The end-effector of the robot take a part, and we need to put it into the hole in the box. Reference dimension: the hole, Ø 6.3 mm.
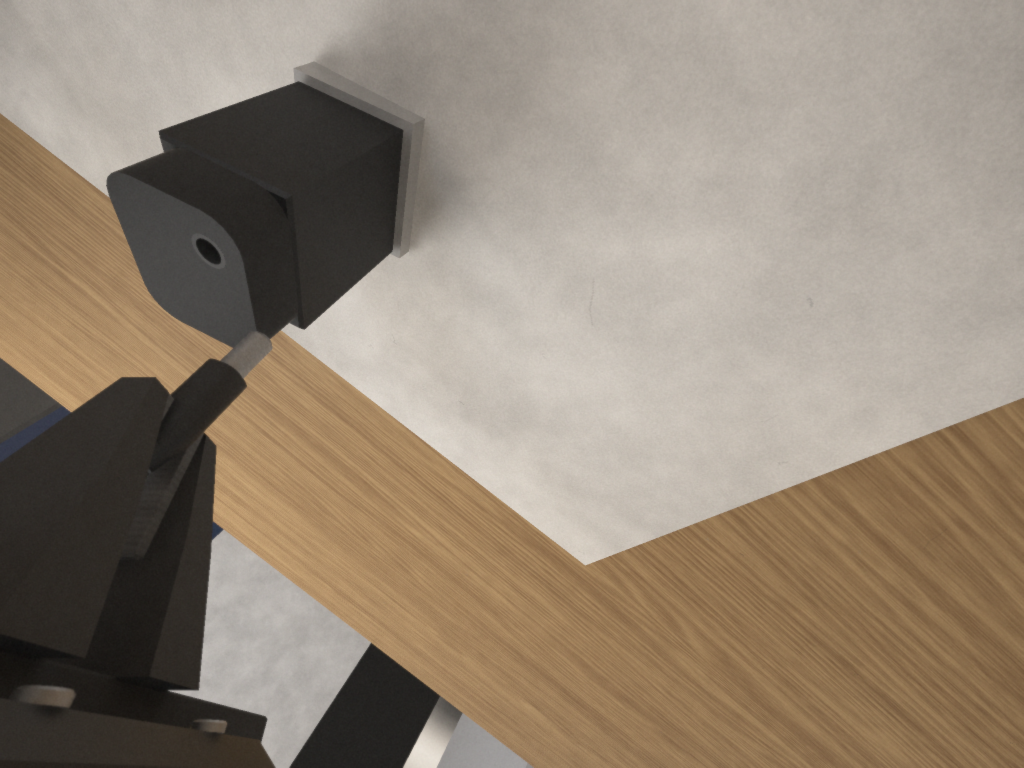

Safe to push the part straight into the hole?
No. Tilt the part's tail end 4° up in the image and 4° toward the camera, pivoting on its tip. Shift the part 20.1 mm up in the image and 6.9 mm away from the camera. Then push it straight in.
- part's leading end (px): (263, 338)
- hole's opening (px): (208, 251)
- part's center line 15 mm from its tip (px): (212, 388)
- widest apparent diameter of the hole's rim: 33 px
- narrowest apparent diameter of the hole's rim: 15 px
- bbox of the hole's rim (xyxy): [196, 238, 221, 264]
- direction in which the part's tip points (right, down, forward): [0.37, -0.72, 0.59]
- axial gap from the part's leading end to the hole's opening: 8.8 mm
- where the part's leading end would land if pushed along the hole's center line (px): (290, 315)
